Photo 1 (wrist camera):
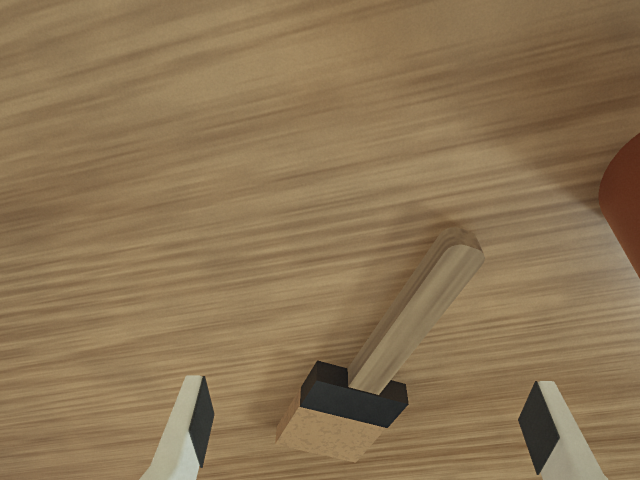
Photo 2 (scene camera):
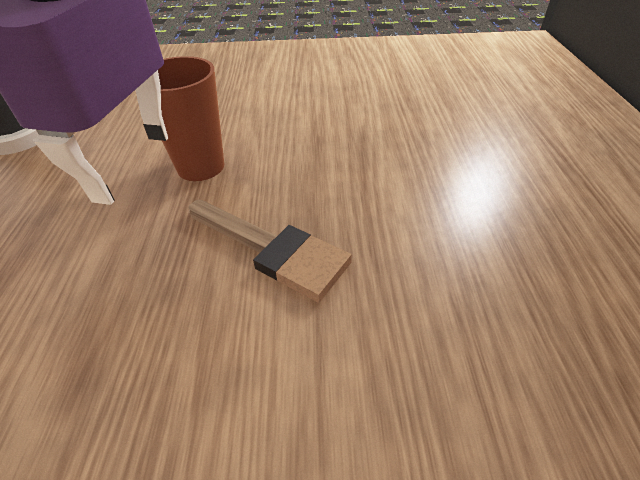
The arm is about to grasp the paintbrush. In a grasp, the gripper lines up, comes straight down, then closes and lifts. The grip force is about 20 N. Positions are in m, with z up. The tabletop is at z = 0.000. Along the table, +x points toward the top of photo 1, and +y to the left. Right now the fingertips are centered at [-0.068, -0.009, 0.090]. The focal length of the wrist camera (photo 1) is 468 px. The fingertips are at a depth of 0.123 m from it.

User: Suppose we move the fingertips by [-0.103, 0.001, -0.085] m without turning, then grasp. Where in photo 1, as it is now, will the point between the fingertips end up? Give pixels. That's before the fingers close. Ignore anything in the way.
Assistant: [345, 371]

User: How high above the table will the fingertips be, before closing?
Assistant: 0.004 m

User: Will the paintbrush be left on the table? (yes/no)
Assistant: no

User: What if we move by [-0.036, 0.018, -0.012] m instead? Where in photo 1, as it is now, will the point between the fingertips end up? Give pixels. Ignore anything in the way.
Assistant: [302, 429]

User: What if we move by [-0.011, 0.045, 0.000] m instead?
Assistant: [204, 418]

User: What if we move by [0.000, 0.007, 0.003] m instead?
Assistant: [341, 407]

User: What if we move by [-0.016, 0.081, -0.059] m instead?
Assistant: [146, 285]

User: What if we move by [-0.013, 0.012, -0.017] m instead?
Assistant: [322, 376]

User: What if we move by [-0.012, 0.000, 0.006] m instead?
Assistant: [364, 443]

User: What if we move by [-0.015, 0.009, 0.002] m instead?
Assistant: [332, 437]

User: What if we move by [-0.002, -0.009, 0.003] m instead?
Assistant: [402, 411]
